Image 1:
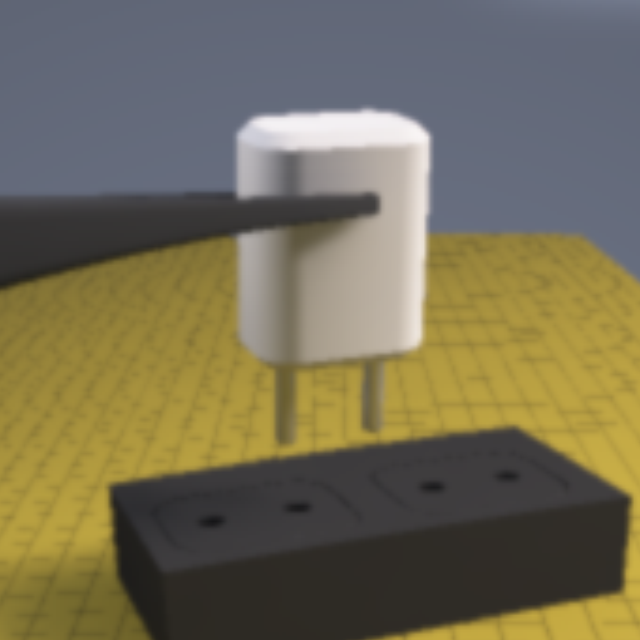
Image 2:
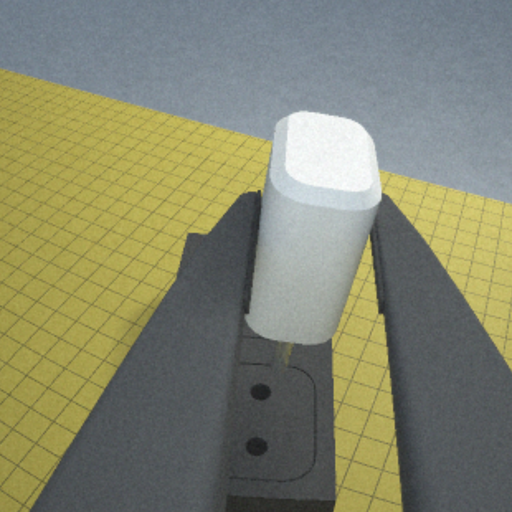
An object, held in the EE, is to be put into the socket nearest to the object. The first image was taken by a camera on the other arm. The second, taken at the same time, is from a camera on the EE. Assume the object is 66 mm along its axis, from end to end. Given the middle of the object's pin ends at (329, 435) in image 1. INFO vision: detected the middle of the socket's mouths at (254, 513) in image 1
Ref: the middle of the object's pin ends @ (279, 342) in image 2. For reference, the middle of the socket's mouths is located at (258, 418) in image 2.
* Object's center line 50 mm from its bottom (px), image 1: (332, 200)
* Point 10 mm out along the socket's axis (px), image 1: (252, 469)
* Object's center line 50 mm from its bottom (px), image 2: (314, 205)
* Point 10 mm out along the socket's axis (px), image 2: (258, 399)
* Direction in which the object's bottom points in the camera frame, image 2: [-0.19, 0.84, 0.51]
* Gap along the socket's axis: 0.0168 m
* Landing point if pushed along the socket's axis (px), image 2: (277, 377)
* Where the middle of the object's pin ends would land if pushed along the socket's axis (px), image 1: (330, 510)
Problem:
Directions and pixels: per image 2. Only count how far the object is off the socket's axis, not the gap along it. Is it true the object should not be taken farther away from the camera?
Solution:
Yes
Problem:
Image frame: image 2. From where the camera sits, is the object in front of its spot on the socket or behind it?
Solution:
behind
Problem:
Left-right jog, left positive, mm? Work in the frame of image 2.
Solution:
5.0 mm
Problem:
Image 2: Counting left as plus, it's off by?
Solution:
-5.0 mm
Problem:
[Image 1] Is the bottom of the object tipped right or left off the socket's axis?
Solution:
Left
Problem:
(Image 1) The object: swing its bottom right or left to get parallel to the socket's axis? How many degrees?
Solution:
Right, 2 degrees
